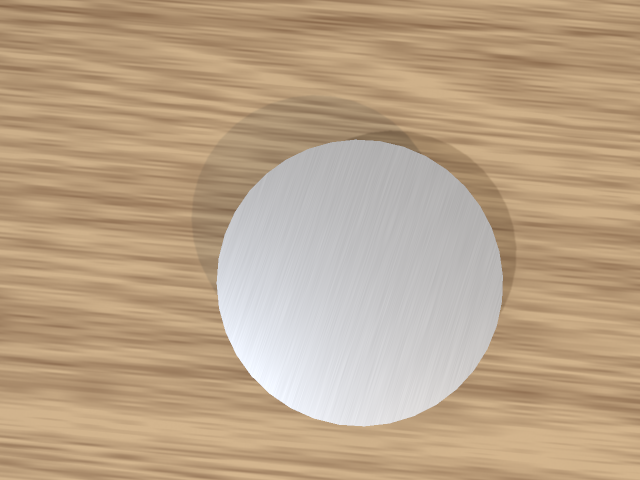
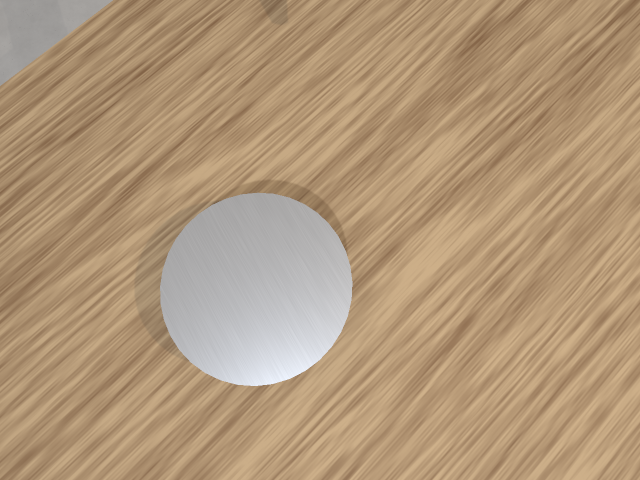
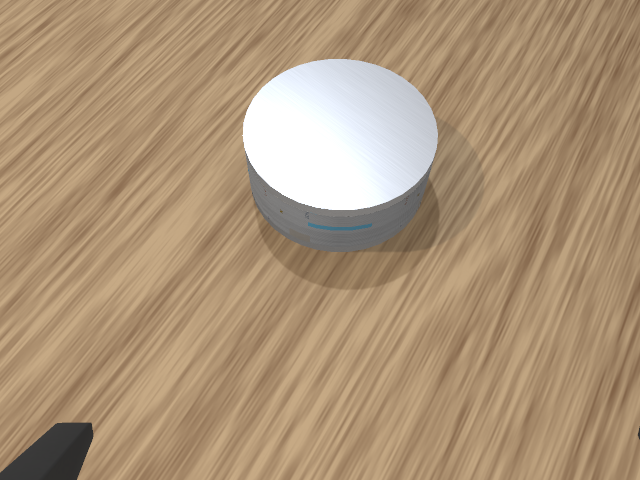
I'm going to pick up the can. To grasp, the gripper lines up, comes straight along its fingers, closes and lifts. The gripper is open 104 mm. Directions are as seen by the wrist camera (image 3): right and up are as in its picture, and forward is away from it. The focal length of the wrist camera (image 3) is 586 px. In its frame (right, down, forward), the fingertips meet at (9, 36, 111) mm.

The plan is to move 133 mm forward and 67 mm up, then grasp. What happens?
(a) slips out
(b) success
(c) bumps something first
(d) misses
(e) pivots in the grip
a

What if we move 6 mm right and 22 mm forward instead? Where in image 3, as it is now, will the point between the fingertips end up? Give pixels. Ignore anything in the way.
(385, 397)

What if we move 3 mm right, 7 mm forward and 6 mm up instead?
(379, 389)

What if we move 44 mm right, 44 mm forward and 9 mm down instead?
(517, 410)

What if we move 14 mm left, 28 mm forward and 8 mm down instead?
(300, 424)

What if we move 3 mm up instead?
(367, 411)

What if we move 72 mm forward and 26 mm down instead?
(348, 437)
